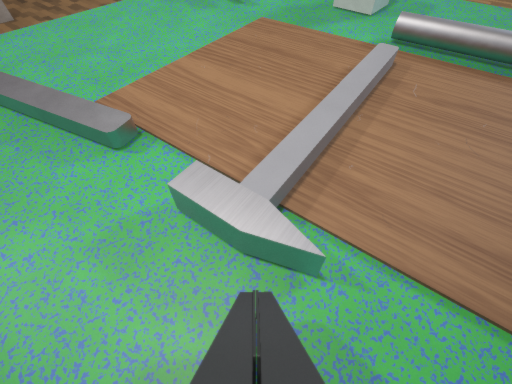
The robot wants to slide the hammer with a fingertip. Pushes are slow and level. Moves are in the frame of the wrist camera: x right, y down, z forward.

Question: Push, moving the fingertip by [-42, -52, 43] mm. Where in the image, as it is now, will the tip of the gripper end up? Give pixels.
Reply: [183, 185]

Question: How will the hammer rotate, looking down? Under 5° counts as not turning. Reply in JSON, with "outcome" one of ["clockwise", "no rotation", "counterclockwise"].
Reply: {"outcome": "clockwise"}

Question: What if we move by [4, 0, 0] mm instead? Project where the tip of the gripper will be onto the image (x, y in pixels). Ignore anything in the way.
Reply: [264, 309]
